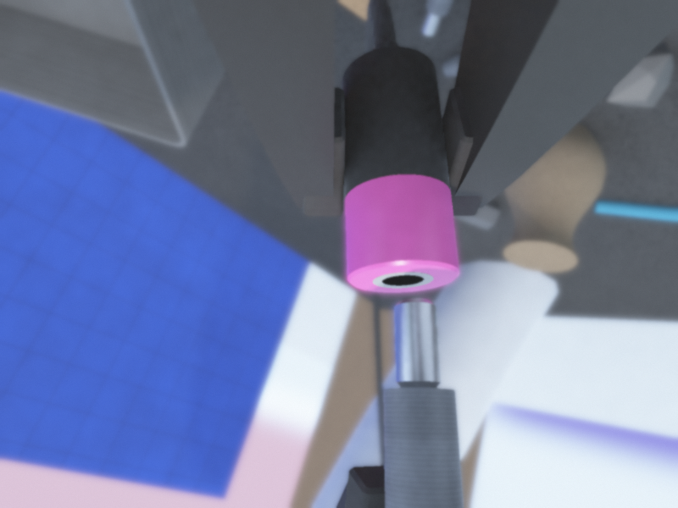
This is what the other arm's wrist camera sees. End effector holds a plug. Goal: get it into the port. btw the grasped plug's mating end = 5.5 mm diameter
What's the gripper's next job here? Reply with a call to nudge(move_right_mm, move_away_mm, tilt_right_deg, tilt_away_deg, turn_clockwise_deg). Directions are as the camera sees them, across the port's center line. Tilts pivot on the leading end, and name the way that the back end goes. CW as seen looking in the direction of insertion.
nudge(-1.3, 1.5, 2, 2, 0)

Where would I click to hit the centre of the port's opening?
(402, 280)

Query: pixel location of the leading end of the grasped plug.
(414, 301)

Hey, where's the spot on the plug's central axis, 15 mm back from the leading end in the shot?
(420, 425)

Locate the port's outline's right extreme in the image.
(424, 279)

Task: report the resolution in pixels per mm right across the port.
7.5

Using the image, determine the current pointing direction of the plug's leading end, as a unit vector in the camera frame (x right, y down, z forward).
[0.02, -0.93, 0.36]

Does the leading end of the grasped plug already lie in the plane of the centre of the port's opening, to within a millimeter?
no

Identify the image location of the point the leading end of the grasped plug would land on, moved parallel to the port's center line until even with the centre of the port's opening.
(412, 276)

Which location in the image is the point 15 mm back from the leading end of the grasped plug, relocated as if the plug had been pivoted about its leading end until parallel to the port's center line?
(424, 425)

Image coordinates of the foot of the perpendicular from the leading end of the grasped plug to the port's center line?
(404, 304)
